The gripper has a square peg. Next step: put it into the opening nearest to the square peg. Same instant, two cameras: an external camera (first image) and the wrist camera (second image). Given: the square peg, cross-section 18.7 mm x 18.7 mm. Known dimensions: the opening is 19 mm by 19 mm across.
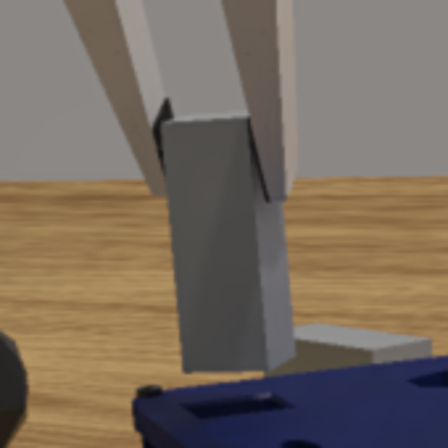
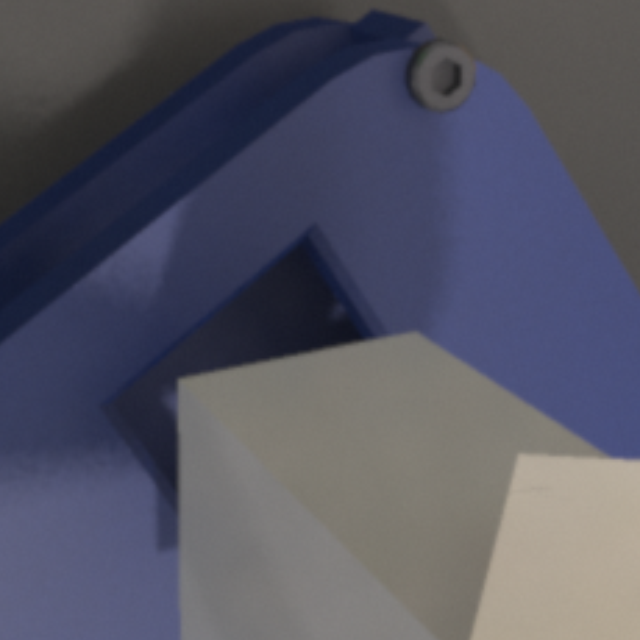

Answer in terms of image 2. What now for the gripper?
Roll the square peg 32° counterclockwise, as seen from its rear end. Move the square peg 1.6 mm right and 2.1 mm toward the top of the picture. Then push it straight in.
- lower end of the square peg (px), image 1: (239, 364)
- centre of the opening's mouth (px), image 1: (236, 405)
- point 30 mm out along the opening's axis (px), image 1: (224, 264)
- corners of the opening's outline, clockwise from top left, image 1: (183, 404), (269, 393), (292, 407), (202, 418)
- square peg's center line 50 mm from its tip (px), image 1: (219, 126)
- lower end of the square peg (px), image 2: (303, 482)
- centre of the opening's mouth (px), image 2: (279, 410)
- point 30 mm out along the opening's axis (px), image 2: (452, 566)
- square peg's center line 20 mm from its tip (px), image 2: (422, 599)
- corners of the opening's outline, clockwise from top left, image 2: (114, 406), (312, 237), (428, 413), (245, 587)
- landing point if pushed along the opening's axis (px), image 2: (260, 440)
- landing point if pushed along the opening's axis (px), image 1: (243, 406)
